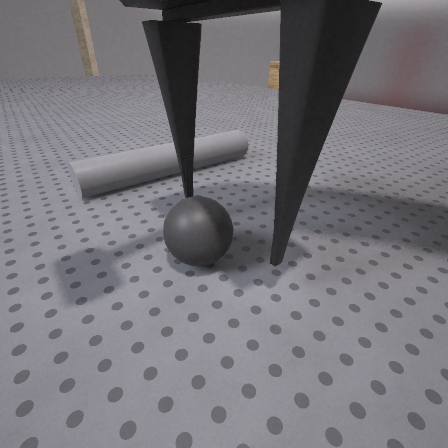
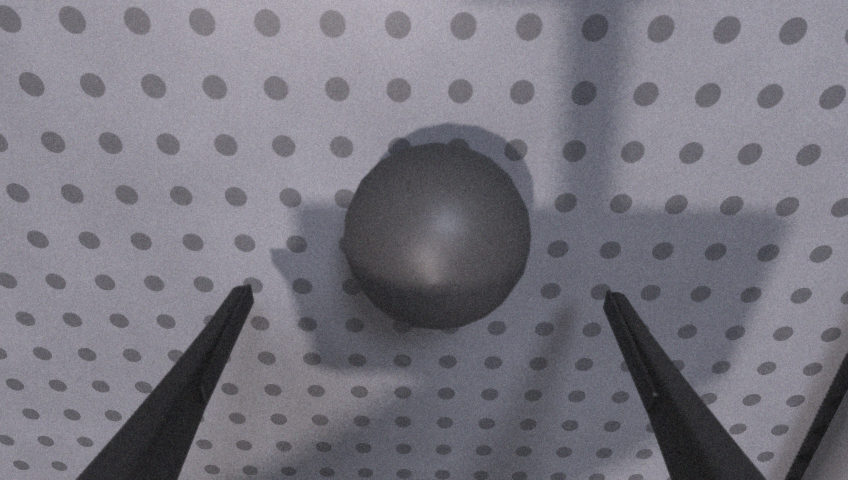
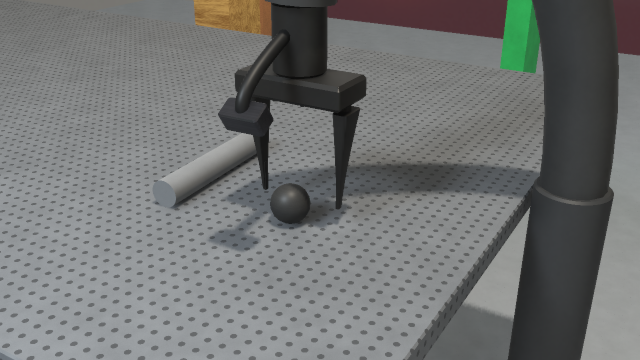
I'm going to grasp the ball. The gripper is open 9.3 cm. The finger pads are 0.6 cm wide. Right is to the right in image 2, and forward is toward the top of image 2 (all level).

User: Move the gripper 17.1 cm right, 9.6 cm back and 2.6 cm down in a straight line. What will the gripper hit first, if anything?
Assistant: The rod
